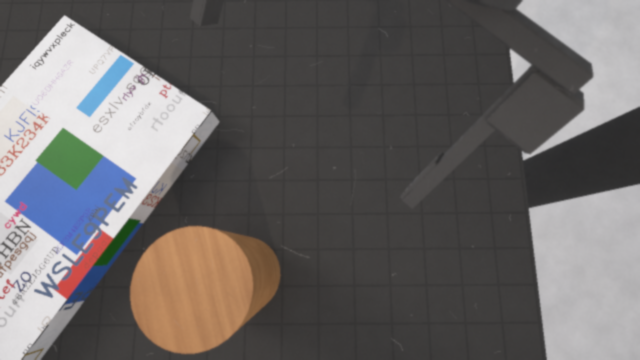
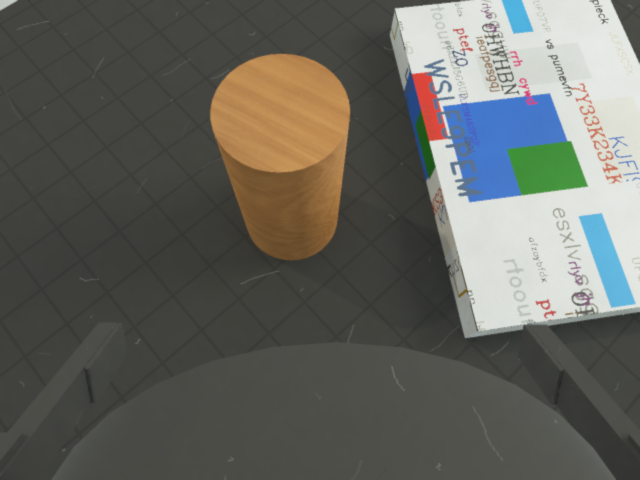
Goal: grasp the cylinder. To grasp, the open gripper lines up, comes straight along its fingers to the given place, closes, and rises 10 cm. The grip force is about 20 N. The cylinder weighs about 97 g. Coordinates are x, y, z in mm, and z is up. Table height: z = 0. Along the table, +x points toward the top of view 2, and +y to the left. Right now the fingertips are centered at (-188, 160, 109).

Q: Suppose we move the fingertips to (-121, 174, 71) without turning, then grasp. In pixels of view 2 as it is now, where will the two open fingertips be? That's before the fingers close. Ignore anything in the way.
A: (146, 172) and (415, 174)

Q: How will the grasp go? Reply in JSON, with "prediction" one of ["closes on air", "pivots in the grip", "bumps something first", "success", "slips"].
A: {"prediction": "success"}
